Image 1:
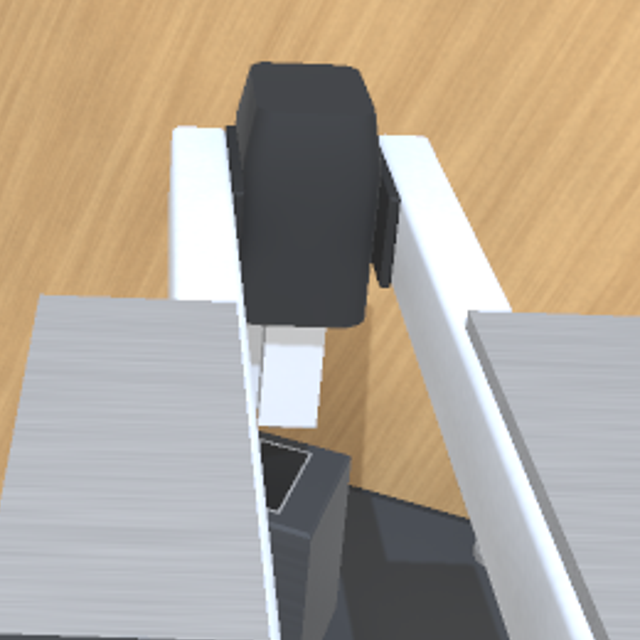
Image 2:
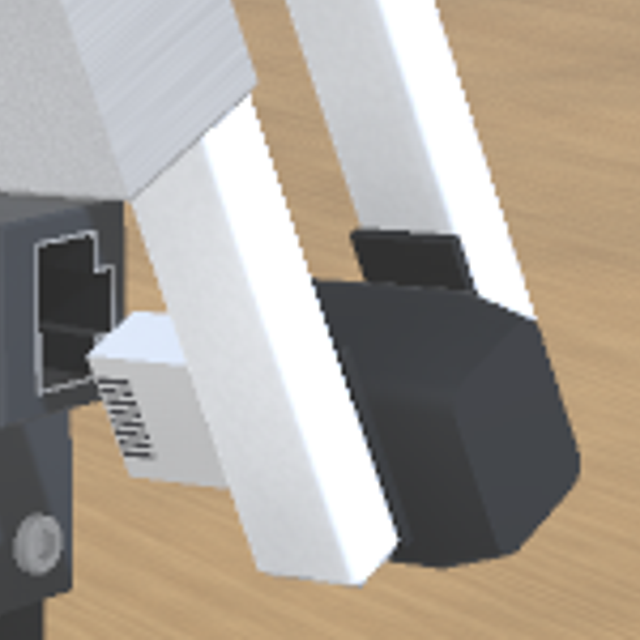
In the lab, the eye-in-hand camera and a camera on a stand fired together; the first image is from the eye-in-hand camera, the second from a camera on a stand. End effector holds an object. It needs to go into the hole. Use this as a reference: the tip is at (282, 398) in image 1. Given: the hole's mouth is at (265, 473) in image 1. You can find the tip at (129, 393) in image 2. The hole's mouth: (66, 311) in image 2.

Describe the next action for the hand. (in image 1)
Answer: Swing the object's back end 3.0 degrees away from the camera, pivoting on its tip. Roll it 23.3 degrees clockwise, as seen from its back end. Shift the object 1.3 mm left and 5.9 mm toward the camera. Then push it straight in.
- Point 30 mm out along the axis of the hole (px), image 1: (284, 237)
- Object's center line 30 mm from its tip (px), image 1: (303, 169)
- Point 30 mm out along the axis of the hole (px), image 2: (352, 355)
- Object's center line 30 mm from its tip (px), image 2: (418, 424)
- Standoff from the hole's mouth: 6.5 mm
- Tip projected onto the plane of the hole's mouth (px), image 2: (69, 383)
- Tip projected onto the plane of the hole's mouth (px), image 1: (278, 445)
